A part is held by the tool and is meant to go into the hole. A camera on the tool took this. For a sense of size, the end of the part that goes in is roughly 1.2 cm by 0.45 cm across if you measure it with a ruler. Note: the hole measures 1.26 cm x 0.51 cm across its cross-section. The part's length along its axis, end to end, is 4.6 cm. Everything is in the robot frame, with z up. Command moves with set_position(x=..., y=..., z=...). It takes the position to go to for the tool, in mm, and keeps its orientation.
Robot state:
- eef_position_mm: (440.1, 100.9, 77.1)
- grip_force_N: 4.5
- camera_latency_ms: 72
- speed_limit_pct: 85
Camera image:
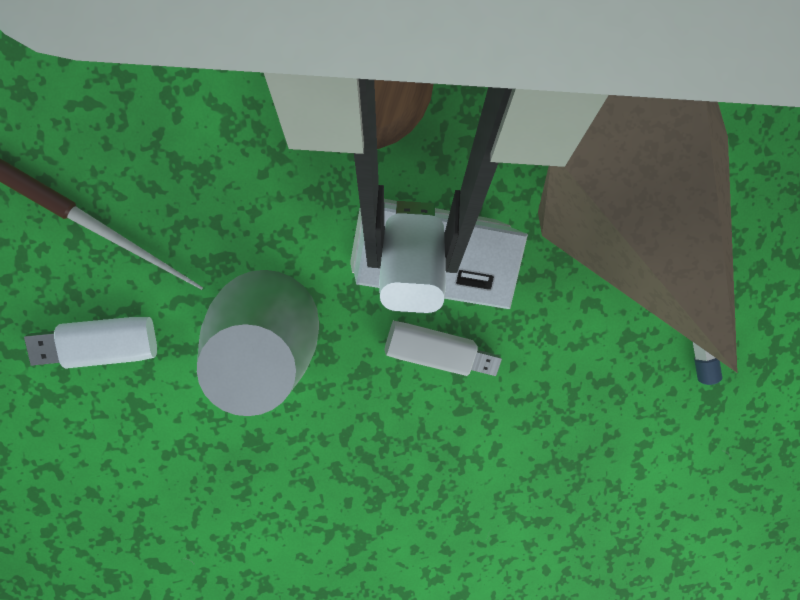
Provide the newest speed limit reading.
85%
